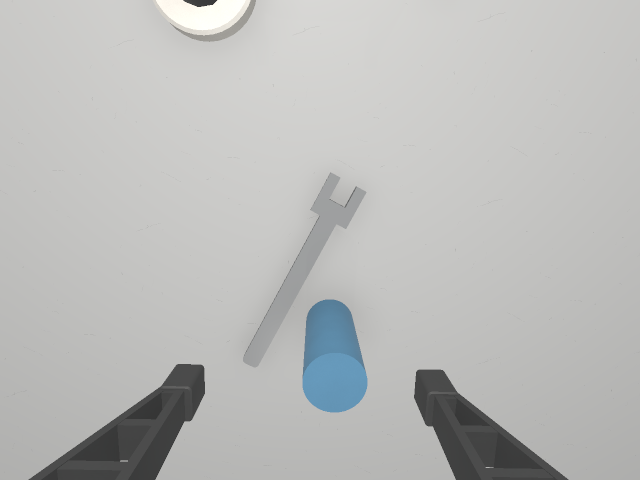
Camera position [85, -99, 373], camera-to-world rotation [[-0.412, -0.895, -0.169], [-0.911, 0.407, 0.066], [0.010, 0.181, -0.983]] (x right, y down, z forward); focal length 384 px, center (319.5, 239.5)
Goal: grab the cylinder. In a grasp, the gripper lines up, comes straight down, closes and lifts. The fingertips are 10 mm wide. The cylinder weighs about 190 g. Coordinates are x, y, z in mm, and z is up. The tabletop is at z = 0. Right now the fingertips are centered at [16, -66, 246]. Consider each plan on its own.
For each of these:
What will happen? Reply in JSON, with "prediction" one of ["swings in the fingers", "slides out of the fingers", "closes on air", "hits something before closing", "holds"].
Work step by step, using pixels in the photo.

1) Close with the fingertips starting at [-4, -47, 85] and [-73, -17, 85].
Open fingertips: [302, 300] and [304, 389]
Their height above the table: 85 mm
Way in: clear.
The fingers overlap it by 31 mm from their tips.
They meet a corner or a slope.
That's too steep for friction to hold.
Answer: {"prediction": "slides out of the fingers"}

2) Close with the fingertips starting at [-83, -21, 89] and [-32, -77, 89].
Open fingertips: [314, 400] and [351, 318]
Their height above the table: 89 mm
Way in: clear.
The fingers overlap it by 27 mm from their tips.
Width at the pads: 47 mm
Once gripped, the pads press on it head-on.
Weight: about 190 g
Center of mass: [331, 347], 2 mm horizontally from the middle of where it's gripped
The pads can hold that.
Answer: {"prediction": "holds"}

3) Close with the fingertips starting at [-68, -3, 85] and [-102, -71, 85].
Open fingertips: [286, 390] and [378, 392]
Their height above the table: 85 mm
Way in: clear.
The fingers overlap it by 31 mm from their tips.
They meet a corner or a slope.
That's too steep for friction to hold.
Answer: {"prediction": "slides out of the fingers"}

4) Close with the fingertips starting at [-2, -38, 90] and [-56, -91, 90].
Open fingertips: [289, 305] and [380, 338]
Their height above the table: 90 mm
Way in: clear.
Between the pads: nothing. They close 6 mm to the side of it.
Answer: {"prediction": "closes on air"}

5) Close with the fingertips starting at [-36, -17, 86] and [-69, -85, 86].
Open fingertips: [284, 351] and [378, 353]
Their height above the table: 86 mm
Way in: clear.
The fingers overlap it by 30 mm from their tips.
Width at the pads: 46 mm
Once gripped, the pads press on it about 10° from head-on.
Weight: about 190 g
Center of mass: [331, 347], 9 mm horizontally from the middle of where it's gripped
The pads can hold that.
Answer: {"prediction": "holds"}

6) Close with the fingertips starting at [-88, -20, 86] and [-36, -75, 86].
Open fingertips: [314, 402] and [351, 322]
Their height above the table: 86 mm
Way in: clear.
The fingers overlap it by 30 mm from their tips.
Width at the pads: 47 mm
Once gripped, the pads press on it head-on.
Weight: about 190 g
Center of mass: [331, 347], 1 mm horizontally from the middle of where it's gripped
The pads can hold that.
Answer: {"prediction": "holds"}
